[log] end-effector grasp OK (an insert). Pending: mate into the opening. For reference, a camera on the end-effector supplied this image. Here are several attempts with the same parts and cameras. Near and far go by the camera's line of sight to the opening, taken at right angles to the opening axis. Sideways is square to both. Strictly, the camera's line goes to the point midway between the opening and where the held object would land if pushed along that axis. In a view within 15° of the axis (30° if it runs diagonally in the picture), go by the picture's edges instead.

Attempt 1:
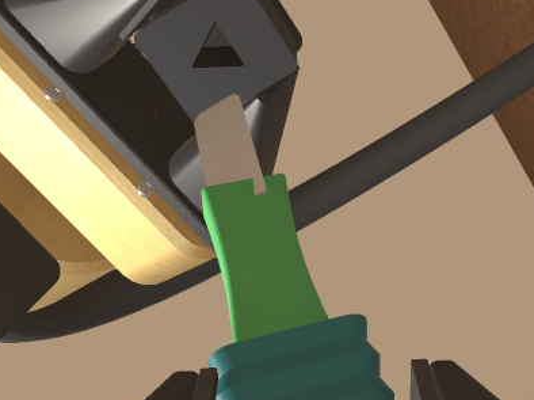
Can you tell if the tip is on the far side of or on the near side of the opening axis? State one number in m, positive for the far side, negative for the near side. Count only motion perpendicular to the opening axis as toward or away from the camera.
0.0033
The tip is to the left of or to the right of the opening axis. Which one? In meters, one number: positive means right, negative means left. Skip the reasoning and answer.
0.0046
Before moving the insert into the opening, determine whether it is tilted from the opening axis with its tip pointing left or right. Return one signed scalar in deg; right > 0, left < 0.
-21
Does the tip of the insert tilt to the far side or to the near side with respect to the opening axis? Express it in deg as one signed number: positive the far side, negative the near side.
-17

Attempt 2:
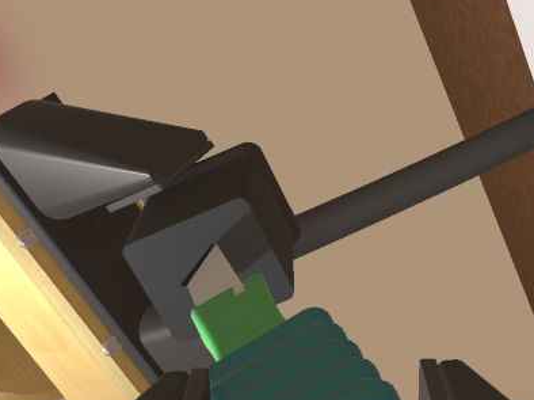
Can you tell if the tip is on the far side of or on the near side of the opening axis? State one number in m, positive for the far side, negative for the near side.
-0.0018
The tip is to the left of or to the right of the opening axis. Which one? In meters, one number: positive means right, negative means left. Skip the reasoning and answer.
0.0000
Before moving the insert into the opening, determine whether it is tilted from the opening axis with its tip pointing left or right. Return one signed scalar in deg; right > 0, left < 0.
-15
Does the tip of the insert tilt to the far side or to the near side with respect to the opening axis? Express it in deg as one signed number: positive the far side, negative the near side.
16

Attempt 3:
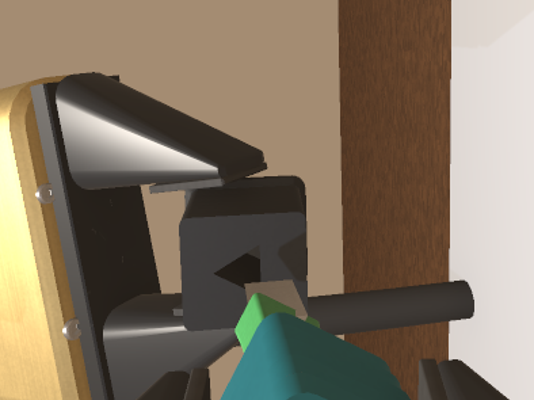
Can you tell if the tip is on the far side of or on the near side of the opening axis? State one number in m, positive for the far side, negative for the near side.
0.0007
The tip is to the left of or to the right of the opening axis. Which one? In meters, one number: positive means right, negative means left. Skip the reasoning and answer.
0.0045
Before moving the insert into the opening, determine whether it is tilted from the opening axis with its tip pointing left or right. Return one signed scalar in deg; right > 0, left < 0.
-4
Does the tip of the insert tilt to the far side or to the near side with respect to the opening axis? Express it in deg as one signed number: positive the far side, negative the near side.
8

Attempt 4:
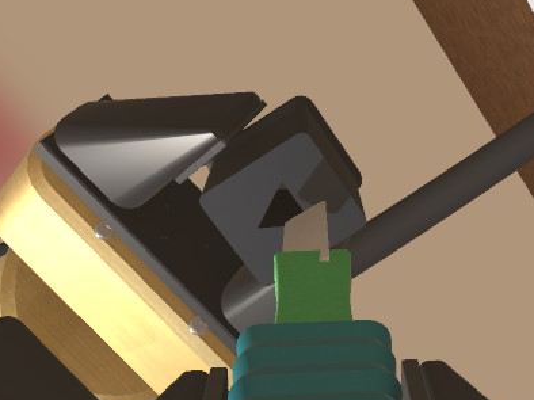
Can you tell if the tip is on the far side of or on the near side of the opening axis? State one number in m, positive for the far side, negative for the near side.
-0.0003
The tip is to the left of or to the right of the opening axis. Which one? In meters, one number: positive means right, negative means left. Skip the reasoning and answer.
0.0052
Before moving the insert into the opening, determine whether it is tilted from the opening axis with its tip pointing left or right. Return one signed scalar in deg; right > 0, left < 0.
1
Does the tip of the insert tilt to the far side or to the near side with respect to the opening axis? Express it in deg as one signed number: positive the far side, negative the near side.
-1

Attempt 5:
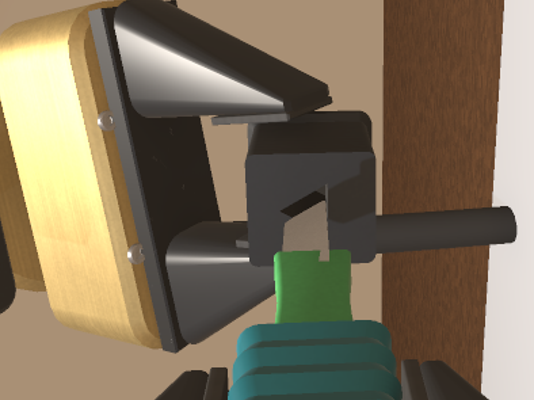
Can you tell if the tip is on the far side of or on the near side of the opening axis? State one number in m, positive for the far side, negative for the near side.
0.0000
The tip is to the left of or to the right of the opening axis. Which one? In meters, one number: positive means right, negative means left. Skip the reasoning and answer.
0.0000
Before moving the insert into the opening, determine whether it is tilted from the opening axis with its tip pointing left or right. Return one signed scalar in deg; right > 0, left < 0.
0
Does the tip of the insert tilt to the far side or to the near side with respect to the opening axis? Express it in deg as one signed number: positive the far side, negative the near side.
0

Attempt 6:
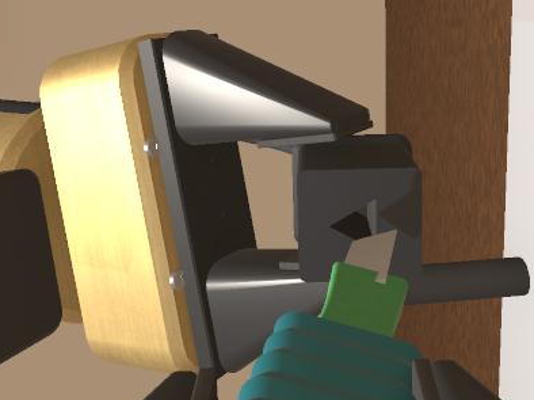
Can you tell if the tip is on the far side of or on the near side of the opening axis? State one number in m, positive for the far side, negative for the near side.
0.0015
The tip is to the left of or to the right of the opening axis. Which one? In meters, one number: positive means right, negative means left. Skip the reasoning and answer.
0.0028
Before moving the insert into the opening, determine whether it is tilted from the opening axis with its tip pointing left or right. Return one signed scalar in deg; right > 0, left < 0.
12
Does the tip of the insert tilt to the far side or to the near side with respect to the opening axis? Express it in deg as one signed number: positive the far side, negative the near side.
3

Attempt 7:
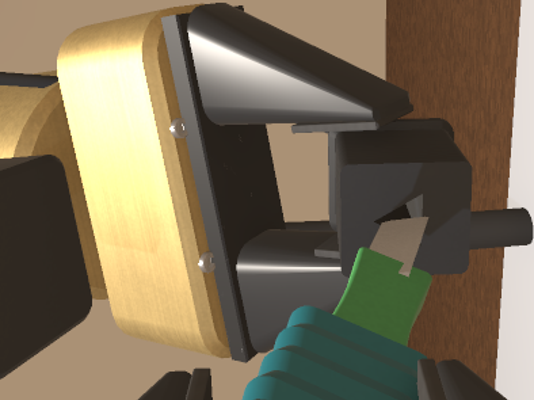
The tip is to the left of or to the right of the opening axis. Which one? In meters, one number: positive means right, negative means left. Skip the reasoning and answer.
0.0002
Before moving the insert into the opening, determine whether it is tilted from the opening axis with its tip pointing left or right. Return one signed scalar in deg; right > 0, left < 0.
17
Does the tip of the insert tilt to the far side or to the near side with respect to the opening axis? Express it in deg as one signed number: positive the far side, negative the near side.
8

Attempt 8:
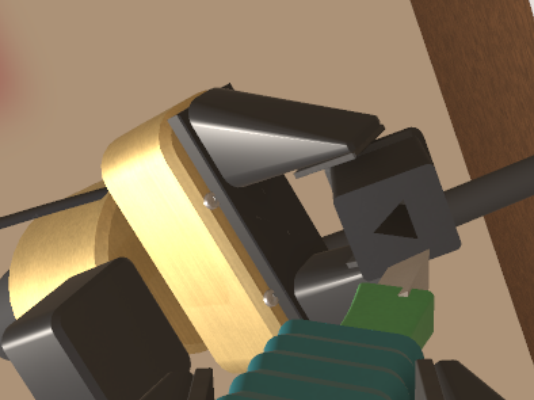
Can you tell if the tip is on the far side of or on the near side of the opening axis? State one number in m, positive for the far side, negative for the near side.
-0.0056
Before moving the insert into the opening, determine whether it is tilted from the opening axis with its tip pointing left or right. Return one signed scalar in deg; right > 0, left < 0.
16
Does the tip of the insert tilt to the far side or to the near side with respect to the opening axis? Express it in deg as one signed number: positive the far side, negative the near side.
16
